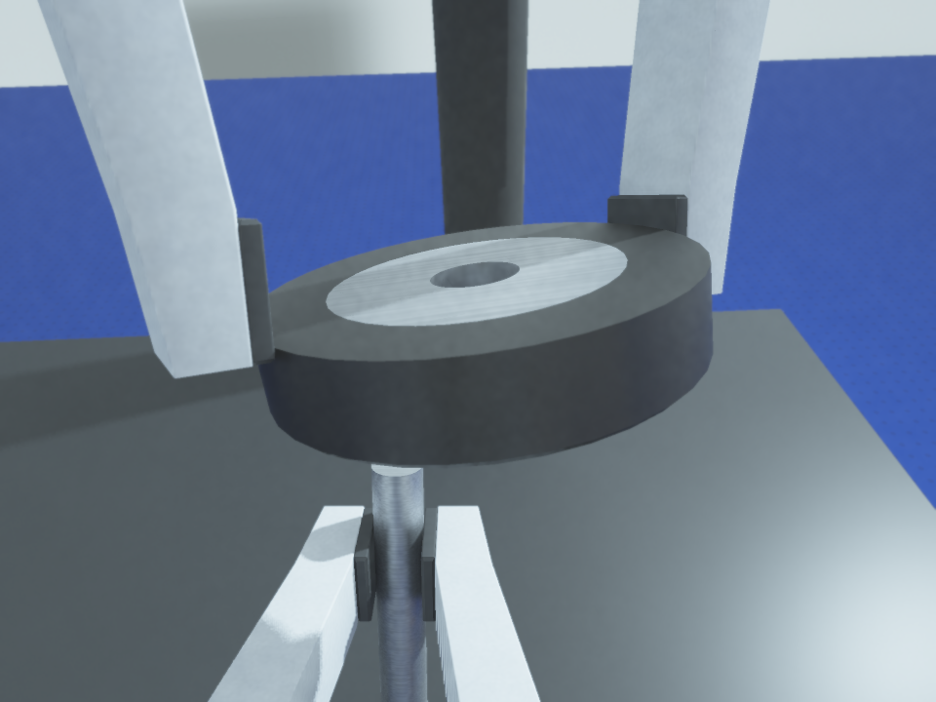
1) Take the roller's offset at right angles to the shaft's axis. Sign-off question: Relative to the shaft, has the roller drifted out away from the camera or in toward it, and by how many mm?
In toward the camera, 25.2 mm
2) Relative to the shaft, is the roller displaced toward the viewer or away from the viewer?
Toward the viewer
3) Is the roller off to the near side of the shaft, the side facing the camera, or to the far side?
near
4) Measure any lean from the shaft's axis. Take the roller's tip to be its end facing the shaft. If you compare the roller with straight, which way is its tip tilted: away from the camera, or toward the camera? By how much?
Away from the camera, 3 degrees
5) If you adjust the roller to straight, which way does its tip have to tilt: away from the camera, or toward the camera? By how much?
Toward the camera, 3 degrees
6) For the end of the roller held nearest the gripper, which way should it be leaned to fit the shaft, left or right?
right
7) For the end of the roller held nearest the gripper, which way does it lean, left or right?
left
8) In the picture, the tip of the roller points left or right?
right
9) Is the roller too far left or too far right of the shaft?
right
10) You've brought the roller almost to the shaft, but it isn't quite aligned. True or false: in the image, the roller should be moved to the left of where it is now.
True
